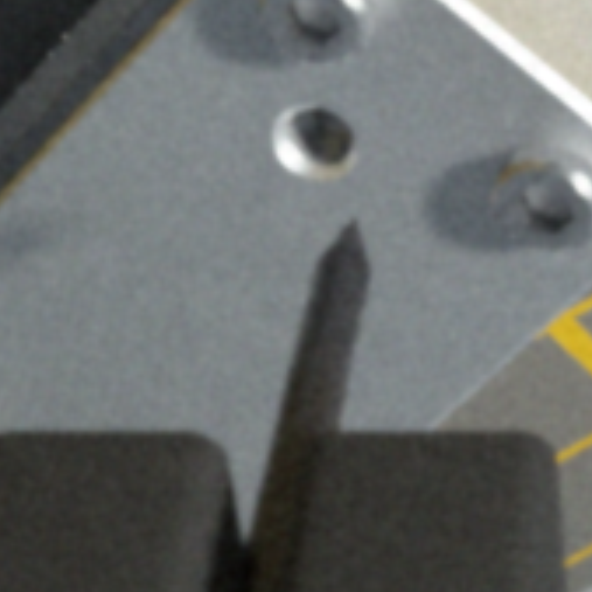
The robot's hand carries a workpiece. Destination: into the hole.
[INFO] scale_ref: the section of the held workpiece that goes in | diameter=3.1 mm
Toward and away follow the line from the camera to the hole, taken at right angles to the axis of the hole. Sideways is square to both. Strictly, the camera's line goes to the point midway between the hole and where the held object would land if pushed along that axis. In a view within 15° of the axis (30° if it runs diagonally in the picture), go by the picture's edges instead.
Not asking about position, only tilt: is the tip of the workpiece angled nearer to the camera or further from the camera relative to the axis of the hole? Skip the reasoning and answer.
Further

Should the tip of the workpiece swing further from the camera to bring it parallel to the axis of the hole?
No

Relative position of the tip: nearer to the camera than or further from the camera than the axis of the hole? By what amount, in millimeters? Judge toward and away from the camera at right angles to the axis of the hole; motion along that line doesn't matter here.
Nearer, 3 mm

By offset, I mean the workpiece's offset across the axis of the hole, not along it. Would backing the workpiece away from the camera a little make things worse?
No

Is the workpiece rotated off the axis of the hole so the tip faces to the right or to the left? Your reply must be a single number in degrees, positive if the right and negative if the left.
-10

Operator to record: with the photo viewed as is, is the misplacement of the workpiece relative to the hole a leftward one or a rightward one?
Rightward
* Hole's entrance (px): [315, 143]
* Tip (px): [354, 222]
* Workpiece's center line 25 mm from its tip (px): [276, 562]
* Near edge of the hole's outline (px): [329, 119]
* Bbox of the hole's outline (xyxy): [283, 114, 348, 171]
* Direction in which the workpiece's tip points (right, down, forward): [0.00, -0.45, 0.89]
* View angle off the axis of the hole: 40°
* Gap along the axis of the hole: 7 mm
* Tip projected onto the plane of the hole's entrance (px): [397, 143]
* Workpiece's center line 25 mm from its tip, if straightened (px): [169, 556]
